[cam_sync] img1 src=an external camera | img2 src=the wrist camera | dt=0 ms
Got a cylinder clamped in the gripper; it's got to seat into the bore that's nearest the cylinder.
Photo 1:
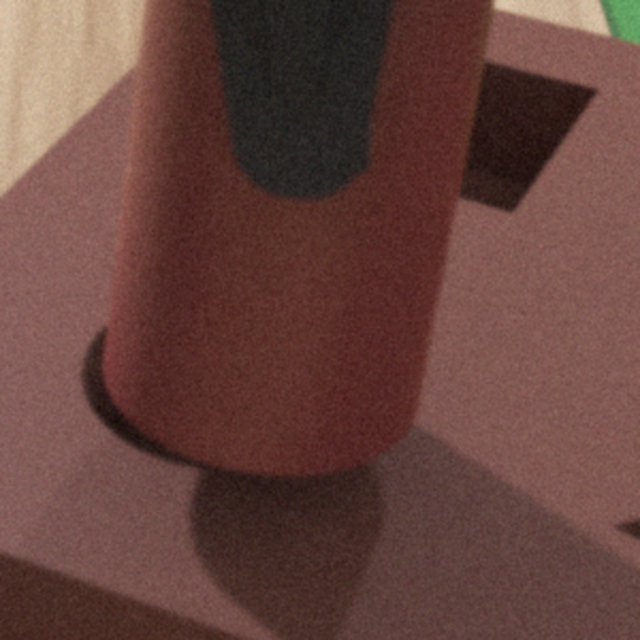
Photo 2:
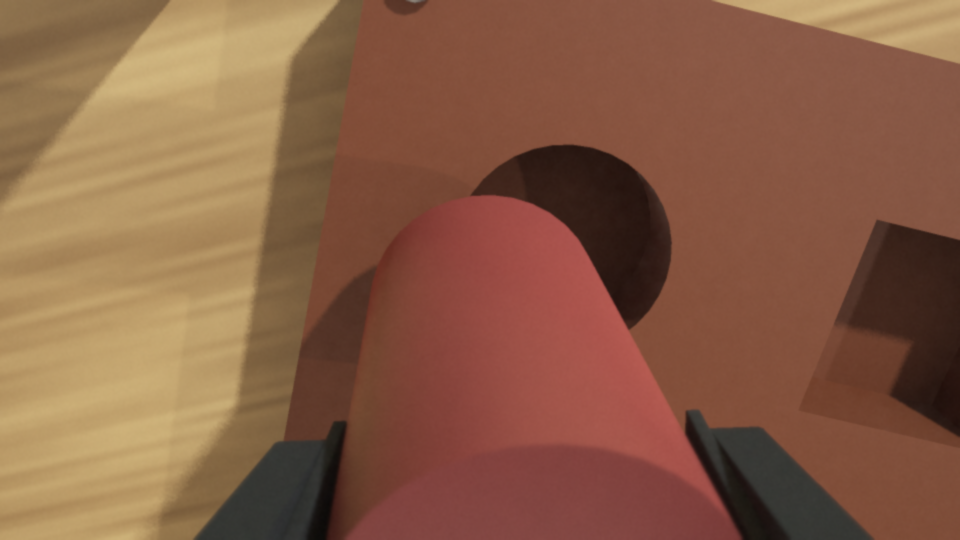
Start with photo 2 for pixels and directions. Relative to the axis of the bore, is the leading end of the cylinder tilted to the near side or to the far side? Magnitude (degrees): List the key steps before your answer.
If it were straight, the cylinder would be seen about 20° from end-on
It's seen about 24° from end-on
Its tail end leans 24 - 20 = 4° to the far side, so its leading end points to the near side
Answer: 4° to the near side

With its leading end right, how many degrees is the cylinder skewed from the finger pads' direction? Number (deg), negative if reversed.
-5

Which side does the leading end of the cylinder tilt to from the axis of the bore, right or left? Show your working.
Leading end at x=484, y=304
30 mm back along its center line: x=507, y=446
If it were straight, that would be at x=478, y=423
The difference has a component of 26.1 px right
At about 11.57 px/mm, that's 26.1 / 11.57 = 2.3 mm
Its tail end leans asin(2.3 / 30) = 4° that way, so its leading end points left
Answer: Left

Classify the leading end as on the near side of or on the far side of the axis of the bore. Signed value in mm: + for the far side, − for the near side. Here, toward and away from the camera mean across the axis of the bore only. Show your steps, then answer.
Photo 2: leading end at x=484, y=304, bore at x=562, y=253
Photo 1: leading end at x=261, y=380, bore at x=233, y=373
Let g be the gap along the axis, d the offset away from photo 2's camera, and s the offset to the right in photo 2
s ≈ -10.3 mm
In photo 2 it looks 3.5 mm out along the axis: 0.29 g + 0.94 d + 0.17 s = 3.5
In photo 1 it looks -0.4 mm out along the axis: 0.79 g - 0.05 d + 0.61 s = -0.4
Solving: g = 7.7 mm, d = 3.2 mm
Answer: 3.2
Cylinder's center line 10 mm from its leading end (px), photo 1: x=276, y=283
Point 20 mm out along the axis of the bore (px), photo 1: x=239, y=194
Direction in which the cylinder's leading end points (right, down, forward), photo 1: [-0.12, 0.86, 0.50]
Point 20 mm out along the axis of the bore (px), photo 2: x=576, y=306
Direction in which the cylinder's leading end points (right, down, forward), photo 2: [-0.05, -0.38, 0.92]
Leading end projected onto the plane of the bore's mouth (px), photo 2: x=485, y=285
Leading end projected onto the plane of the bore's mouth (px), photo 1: x=258, y=447
